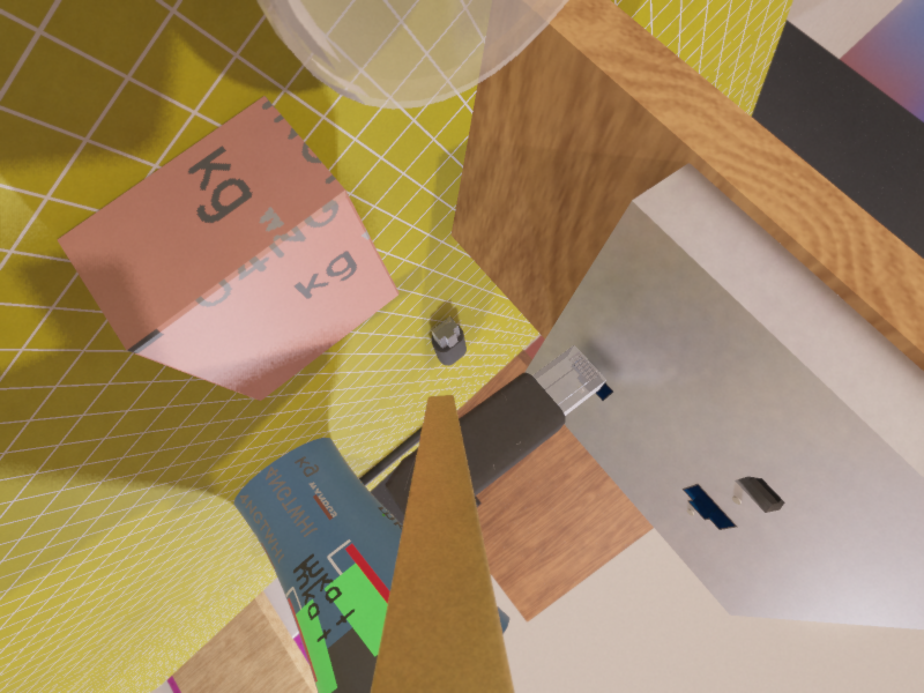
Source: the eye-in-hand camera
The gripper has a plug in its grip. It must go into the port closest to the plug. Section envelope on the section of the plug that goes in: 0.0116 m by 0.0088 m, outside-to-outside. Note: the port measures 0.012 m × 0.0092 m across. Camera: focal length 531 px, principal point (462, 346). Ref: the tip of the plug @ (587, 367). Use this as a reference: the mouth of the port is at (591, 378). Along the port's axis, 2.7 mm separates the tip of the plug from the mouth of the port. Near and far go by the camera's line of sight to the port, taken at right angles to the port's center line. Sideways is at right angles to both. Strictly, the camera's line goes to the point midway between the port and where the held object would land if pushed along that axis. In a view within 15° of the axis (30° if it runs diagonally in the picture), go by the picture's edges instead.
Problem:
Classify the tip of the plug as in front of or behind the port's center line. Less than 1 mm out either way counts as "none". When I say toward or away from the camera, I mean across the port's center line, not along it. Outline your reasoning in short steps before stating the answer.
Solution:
Tip at (587, 367), port at (591, 378)
Gap along the axis ≈ 2.7 mm
Pushed straight in, it lands at (594, 361)
Its miss has a component of 13.3 px toward the viewer
Scale that way ≈ 1.96 px/mm
Offset = 13.3 / 1.96 = 6.8 mm
Final answer: In front
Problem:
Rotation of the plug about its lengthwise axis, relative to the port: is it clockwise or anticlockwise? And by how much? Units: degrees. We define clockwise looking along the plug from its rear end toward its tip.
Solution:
Anticlockwise, 3°
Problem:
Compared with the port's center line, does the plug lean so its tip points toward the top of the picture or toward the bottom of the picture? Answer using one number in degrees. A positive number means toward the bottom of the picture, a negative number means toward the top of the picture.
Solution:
1
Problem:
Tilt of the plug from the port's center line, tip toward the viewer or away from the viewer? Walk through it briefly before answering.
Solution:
If it were straight, the plug would be seen about 60° from end-on
It's seen about 63° from end-on
Its rear end leans 63 - 60 = 3° away from the viewer, so its tip points toward the viewer
Final answer: Toward
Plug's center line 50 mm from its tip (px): (425, 488)
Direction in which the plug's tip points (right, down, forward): [0.79, -0.53, 0.30]
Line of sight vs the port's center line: 61°
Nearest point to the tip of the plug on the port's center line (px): (584, 384)
